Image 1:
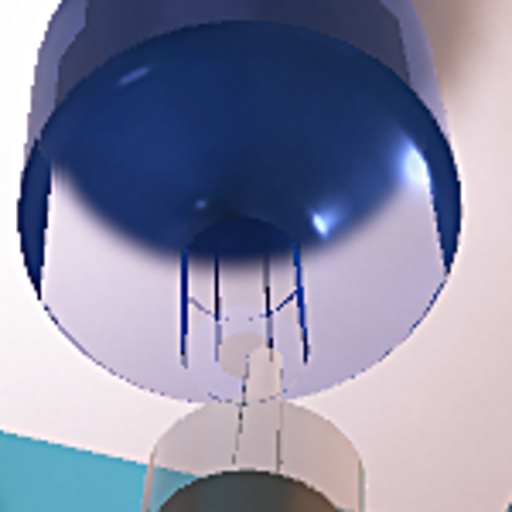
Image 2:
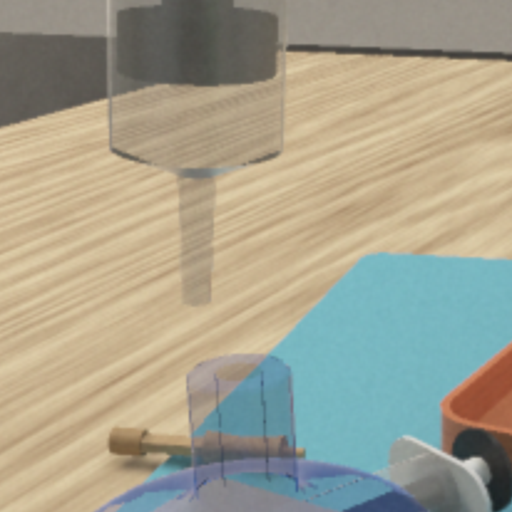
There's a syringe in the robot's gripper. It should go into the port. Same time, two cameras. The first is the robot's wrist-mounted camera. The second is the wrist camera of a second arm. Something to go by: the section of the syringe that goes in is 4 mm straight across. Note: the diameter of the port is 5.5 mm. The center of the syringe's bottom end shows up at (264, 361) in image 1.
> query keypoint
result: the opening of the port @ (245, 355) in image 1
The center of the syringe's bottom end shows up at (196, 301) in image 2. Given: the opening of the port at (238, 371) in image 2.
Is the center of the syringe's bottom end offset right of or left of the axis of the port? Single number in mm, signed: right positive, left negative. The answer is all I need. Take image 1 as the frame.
1.8

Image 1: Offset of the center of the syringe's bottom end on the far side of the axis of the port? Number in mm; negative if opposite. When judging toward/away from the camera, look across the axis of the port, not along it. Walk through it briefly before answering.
Image 1: tip at (264, 361), port at (245, 355)
Image 2: tip at (196, 301), port at (238, 371)
Let g be the gap along the axis, d the offset away from image 1's camera, and s the offset to the right in image 1
s ≈ 1.8 mm
In image 1 it looks 0.7 mm out along the axis: 0.57 g + 0.82 d - 0.01 s = 0.7
In image 2 it looks 8.2 mm out along the axis: 0.93 g + 0.36 d + 0.13 s = 8.2
Solving: g = 11.3 mm, d = -6.9 mm
Answer: -6.9

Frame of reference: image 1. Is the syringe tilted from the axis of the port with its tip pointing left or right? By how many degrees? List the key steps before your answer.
Tip at (264, 361)
10 mm back along its center line: (259, 429)
If it were straight, that would be at (268, 427)
The difference has a component of 9.0 px left
At about 11.47 px/mm, that's 9.0 / 11.47 = 0.8 mm
Its rear end leans asin(0.8 / 10) = 5° that way, so its tip points right
Answer: 5 degrees right

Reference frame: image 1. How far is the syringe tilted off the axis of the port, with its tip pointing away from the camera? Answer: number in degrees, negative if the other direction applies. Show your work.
If it were straight, the syringe would be seen about 35° from end-on
It's seen about 36° from end-on
Its rear end leans 36 - 35 = 1° farther from the camera, so its tip points closer to the camera
Answer: -1

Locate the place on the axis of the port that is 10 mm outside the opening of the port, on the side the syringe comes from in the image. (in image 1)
(247, 416)

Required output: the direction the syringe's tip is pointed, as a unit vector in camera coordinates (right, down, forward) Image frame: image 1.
[0.08, -0.66, 0.75]

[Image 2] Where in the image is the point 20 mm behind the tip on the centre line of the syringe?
(197, 125)

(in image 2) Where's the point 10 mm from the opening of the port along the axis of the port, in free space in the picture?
(233, 291)

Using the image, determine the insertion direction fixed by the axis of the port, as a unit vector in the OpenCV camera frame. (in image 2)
[0.04, 0.96, 0.28]

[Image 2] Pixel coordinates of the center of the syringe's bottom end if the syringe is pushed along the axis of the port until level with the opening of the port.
(203, 394)

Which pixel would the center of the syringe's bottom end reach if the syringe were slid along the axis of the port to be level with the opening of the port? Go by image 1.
(260, 293)
